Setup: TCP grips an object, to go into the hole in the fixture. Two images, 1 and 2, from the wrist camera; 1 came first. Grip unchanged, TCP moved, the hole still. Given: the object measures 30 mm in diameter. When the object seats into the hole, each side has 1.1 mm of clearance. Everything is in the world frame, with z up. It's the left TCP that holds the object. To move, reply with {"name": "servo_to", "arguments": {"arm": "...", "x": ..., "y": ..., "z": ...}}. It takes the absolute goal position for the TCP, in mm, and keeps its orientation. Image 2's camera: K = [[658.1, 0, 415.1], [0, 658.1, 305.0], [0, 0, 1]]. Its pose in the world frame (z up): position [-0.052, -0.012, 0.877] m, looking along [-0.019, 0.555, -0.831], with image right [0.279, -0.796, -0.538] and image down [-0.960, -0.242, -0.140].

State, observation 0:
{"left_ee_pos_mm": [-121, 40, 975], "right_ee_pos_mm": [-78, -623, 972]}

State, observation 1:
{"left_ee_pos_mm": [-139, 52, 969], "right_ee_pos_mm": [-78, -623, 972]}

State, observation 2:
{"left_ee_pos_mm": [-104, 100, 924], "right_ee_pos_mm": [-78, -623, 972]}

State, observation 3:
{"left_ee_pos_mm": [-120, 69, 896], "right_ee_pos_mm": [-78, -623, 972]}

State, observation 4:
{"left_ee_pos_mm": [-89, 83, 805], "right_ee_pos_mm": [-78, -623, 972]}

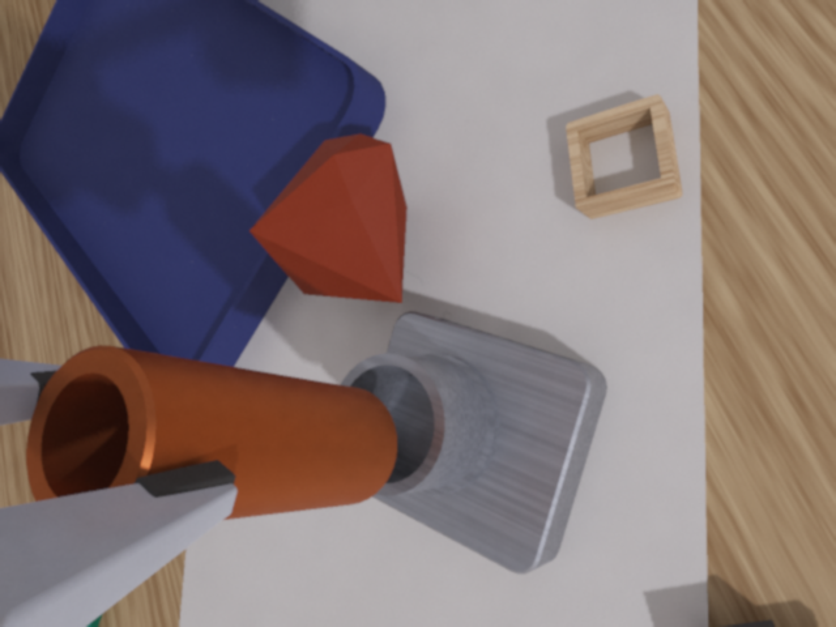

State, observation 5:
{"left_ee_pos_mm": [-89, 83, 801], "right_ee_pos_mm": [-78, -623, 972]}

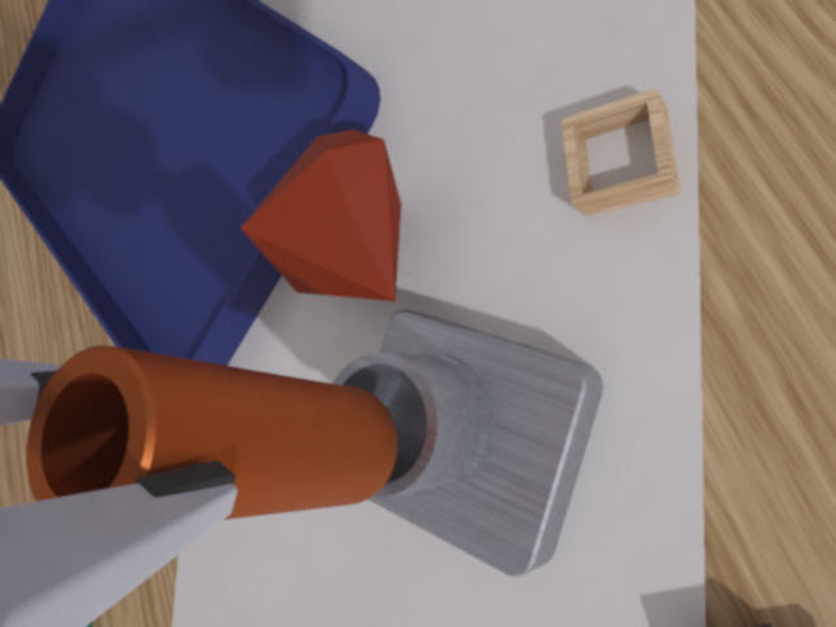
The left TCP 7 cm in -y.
{"name": "servo_to", "arguments": {"arm": "left", "x": -89, "y": 13, "z": 801}}
